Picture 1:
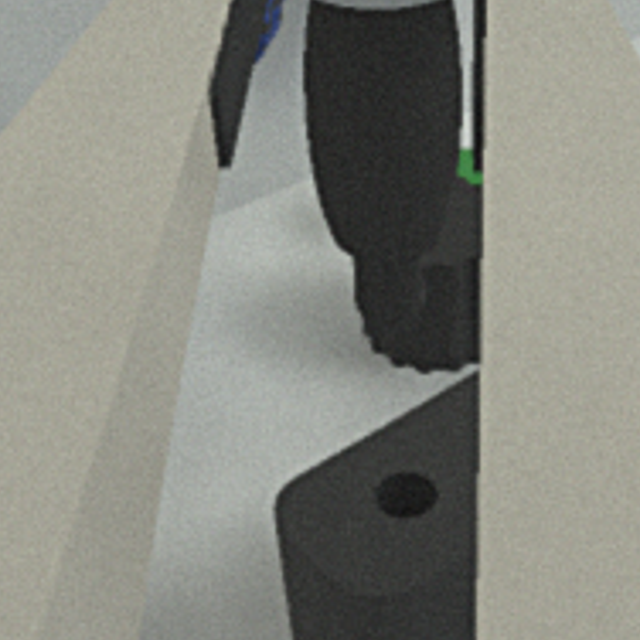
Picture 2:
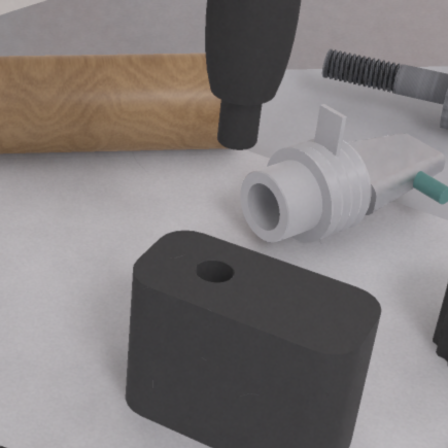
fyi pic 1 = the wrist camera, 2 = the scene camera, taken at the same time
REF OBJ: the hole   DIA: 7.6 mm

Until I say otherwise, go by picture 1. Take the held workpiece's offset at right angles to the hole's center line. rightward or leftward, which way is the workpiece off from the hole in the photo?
leftward

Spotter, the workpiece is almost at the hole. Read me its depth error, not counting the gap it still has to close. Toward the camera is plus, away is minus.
-1.9 mm

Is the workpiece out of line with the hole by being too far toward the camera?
No

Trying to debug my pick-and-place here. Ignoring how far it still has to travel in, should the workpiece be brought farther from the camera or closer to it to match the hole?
Closer
